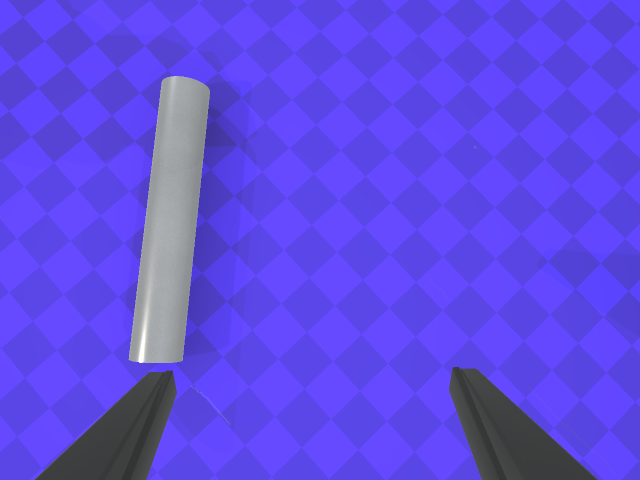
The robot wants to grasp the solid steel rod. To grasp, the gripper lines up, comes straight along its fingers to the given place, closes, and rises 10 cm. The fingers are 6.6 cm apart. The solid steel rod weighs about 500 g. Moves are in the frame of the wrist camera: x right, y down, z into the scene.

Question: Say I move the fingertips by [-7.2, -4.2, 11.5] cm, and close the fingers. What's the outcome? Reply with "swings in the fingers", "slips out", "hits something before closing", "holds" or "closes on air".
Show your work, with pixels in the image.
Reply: Open fingertips: [104, 224] and [238, 223]
Their height above the table: 1.3 cm
Way in: clear.
The fingers overlap it by 1.6 cm from their tips.
Width at the pads: 2.4 cm
Once gripped, the pads press on it about 5° from head-on.
Weight: about 500 g
Center of mass: [171, 217]
The pads can hold that.
Answer: holds
